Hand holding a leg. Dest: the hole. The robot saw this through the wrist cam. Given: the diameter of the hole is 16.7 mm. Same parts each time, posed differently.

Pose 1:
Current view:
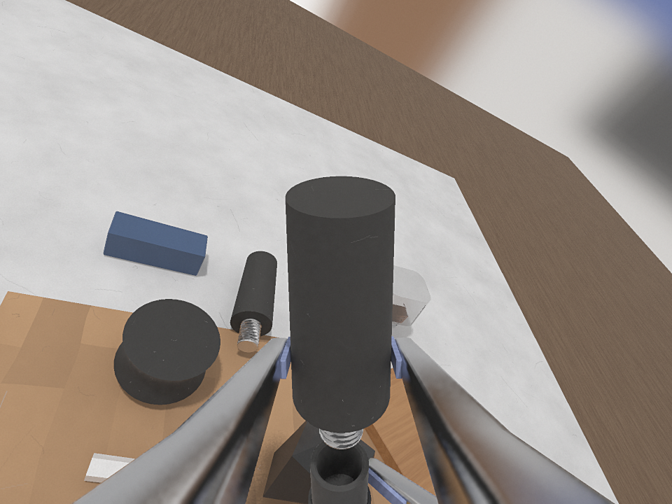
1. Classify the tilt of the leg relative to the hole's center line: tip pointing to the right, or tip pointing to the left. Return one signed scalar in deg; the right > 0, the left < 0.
0
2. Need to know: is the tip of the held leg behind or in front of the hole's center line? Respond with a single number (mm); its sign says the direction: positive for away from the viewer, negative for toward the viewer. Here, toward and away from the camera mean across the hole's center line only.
5.4

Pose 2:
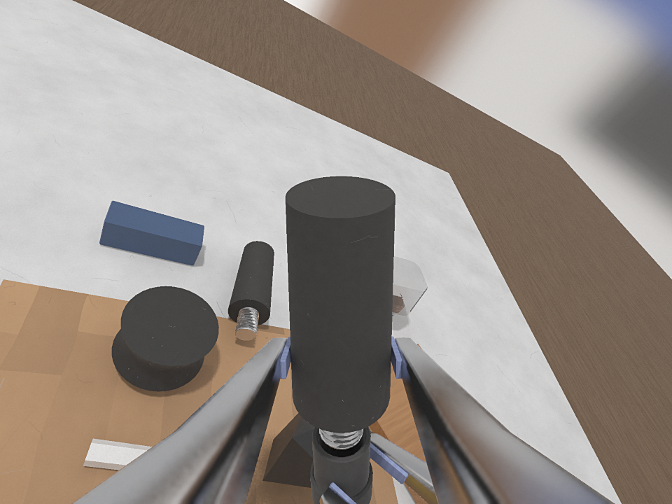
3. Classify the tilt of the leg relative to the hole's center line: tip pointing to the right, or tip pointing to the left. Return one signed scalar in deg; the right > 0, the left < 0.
0
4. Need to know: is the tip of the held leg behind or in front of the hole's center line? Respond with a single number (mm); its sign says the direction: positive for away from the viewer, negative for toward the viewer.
0.0

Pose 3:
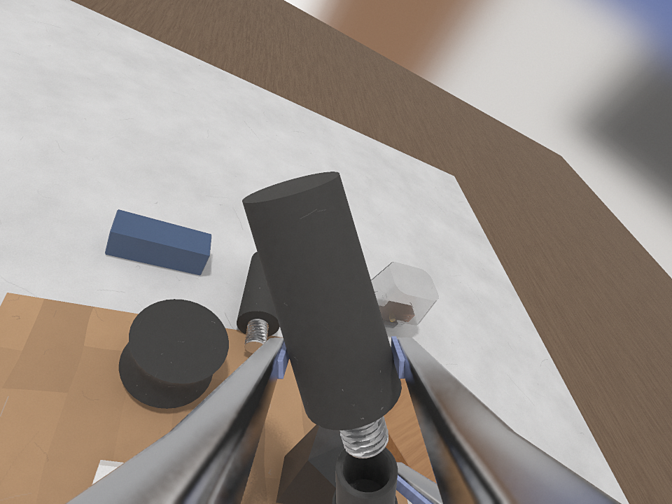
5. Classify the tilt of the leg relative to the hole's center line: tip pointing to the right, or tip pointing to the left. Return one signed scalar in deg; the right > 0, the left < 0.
15
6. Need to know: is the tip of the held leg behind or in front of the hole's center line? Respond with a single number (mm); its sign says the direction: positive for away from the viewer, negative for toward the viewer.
4.5

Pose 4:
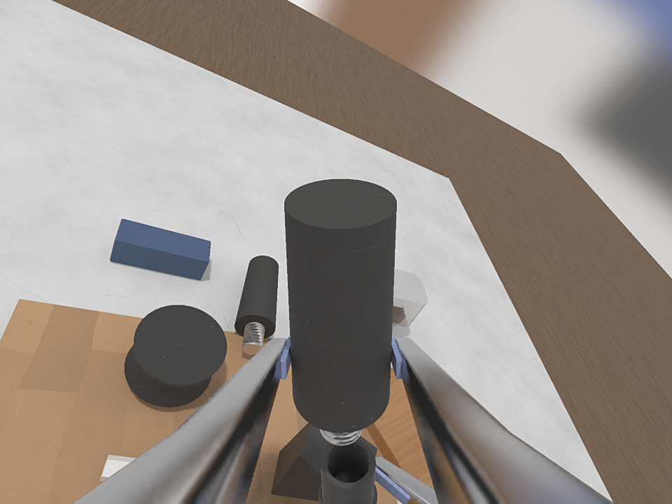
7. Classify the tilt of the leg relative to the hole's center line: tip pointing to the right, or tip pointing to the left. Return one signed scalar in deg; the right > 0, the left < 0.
0
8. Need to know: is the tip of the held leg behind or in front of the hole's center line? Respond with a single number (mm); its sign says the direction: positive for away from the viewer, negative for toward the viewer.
0.4

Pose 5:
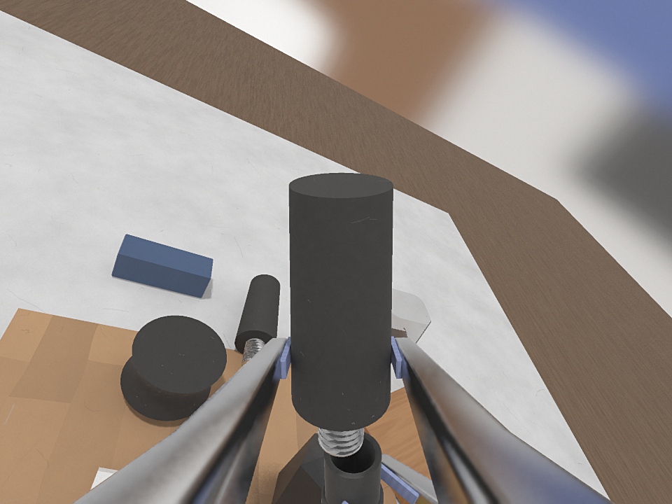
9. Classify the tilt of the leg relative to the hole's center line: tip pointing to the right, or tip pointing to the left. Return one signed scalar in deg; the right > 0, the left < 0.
0
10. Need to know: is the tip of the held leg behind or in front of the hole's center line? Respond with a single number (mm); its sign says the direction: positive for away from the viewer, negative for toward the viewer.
-3.8

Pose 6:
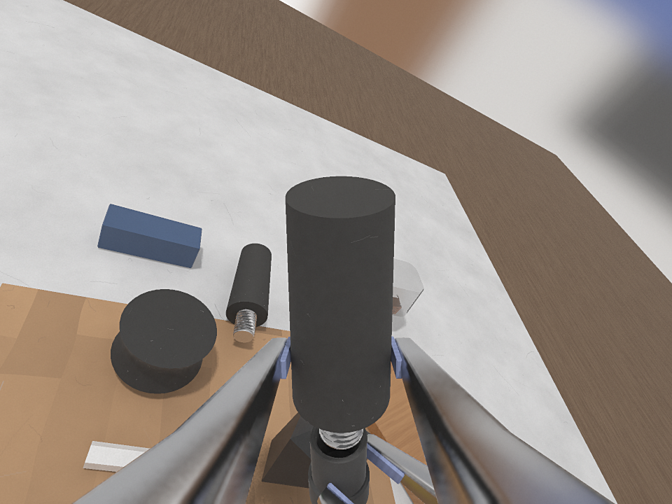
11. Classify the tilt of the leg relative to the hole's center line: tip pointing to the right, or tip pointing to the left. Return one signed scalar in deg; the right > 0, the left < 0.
0
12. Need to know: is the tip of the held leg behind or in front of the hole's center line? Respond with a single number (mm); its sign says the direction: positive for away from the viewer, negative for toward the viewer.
-1.6
